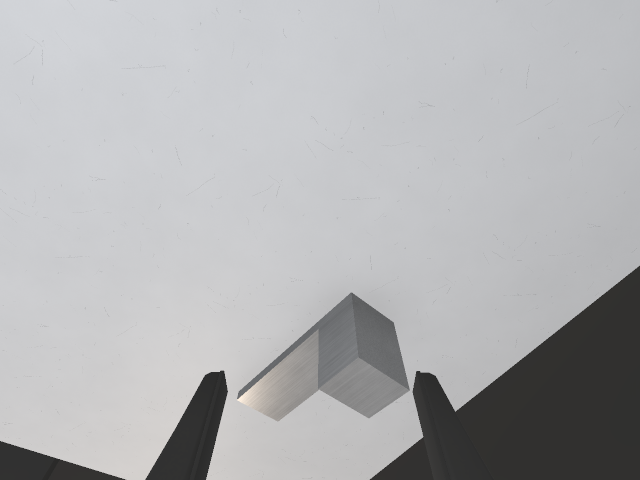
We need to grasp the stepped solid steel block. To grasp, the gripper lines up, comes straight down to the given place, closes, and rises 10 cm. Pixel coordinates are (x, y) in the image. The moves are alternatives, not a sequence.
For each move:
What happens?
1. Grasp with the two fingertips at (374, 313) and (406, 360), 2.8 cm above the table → It slips out as the fingers close.
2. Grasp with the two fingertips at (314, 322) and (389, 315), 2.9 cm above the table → It slips out as the fingers close.
